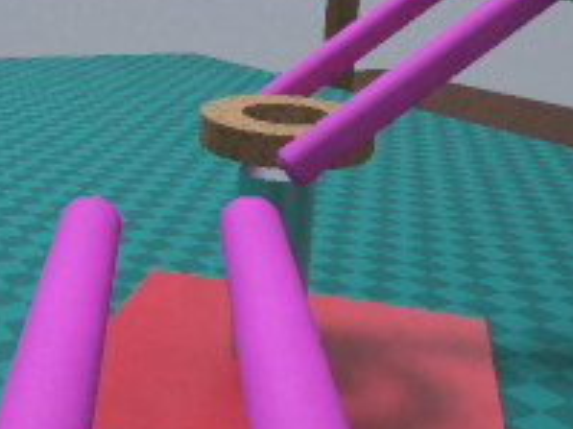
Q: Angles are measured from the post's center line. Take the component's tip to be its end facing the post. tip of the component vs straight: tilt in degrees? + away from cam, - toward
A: +2°
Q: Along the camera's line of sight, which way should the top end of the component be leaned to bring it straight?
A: Away from the camera
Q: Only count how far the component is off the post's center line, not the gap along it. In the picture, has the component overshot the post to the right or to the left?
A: It has overshot to the right.
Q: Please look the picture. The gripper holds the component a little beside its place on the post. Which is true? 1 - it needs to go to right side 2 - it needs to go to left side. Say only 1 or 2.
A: 2
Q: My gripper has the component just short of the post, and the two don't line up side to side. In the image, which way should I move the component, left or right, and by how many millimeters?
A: Left, 1 mm
